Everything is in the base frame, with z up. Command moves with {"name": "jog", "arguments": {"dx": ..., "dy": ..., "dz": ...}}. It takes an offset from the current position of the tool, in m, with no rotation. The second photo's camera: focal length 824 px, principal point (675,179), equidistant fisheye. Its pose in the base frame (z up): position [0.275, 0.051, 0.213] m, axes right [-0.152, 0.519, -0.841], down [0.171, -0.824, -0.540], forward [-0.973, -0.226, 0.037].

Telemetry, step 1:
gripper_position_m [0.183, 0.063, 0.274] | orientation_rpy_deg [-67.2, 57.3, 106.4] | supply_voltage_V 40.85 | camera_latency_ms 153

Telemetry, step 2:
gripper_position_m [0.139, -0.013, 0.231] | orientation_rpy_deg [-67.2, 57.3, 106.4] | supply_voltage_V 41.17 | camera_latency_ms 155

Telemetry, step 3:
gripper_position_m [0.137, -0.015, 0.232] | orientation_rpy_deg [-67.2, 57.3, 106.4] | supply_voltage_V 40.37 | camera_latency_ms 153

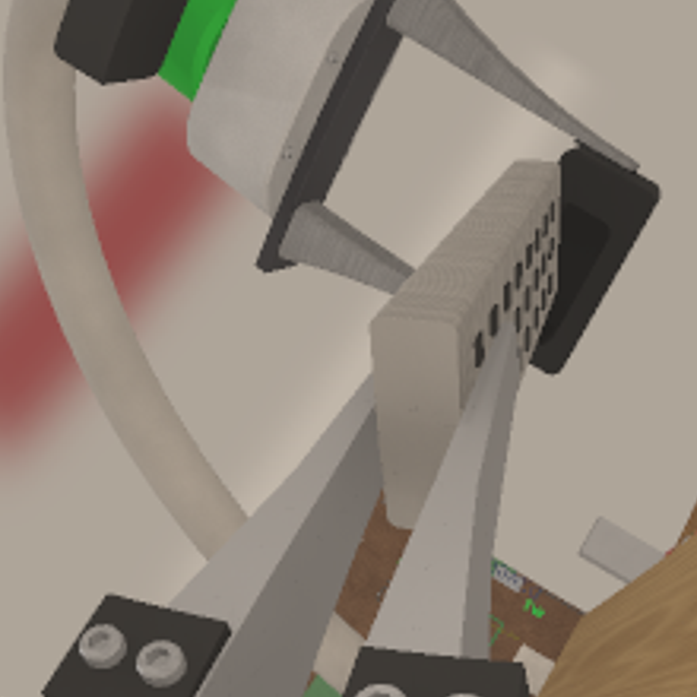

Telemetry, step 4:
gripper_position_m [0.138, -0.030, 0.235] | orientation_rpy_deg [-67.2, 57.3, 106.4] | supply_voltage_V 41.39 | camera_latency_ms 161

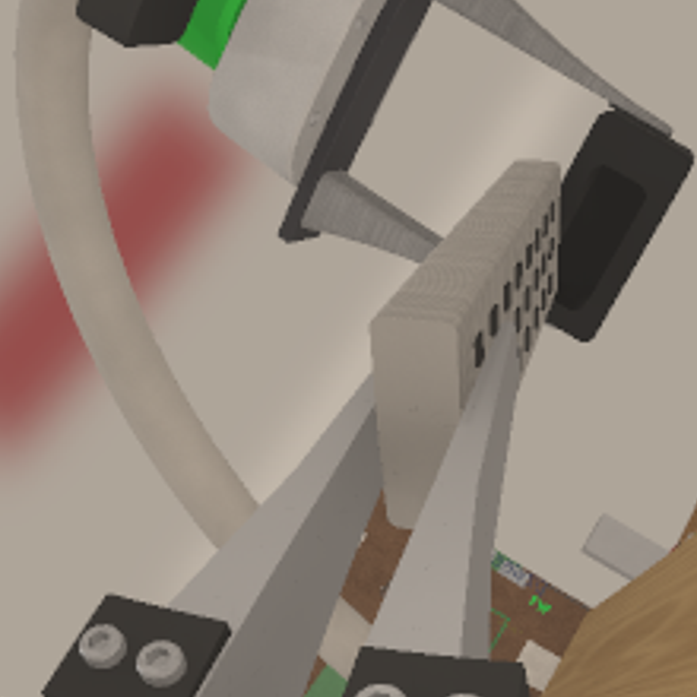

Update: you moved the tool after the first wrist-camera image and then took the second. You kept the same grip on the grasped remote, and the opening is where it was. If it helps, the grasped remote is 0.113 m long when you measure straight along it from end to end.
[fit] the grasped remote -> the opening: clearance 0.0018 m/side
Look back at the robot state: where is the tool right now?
[0.138, -0.030, 0.235]
